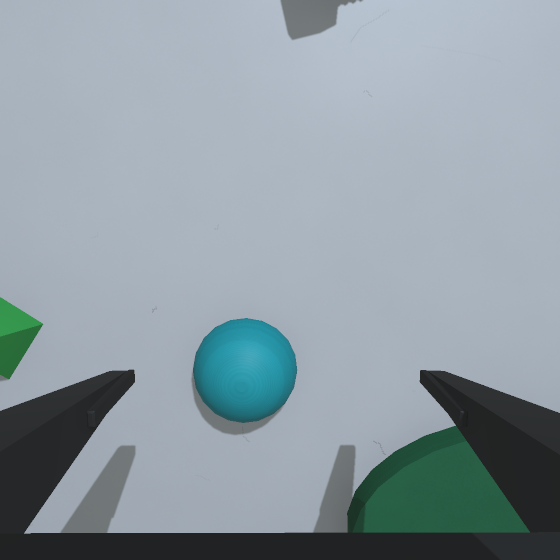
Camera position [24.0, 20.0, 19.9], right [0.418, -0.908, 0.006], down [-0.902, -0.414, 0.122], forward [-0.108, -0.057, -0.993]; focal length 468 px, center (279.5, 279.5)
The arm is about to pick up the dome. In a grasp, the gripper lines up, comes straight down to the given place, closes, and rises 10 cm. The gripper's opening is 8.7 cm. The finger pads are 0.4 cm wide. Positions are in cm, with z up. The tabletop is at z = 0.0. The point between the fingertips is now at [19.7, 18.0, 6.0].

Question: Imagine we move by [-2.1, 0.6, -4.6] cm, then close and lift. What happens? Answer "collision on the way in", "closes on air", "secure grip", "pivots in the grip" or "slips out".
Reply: slips out

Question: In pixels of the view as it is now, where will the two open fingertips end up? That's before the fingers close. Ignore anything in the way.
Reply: [135, 379] and [349, 379]

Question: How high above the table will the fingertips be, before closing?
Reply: 1.4 cm

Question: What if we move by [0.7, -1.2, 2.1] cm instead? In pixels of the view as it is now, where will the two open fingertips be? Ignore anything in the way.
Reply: [164, 397] and [495, 397]

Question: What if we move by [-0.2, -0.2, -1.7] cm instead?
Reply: [154, 368] and [407, 368]

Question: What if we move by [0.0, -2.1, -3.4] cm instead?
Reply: [212, 369] and [441, 369]
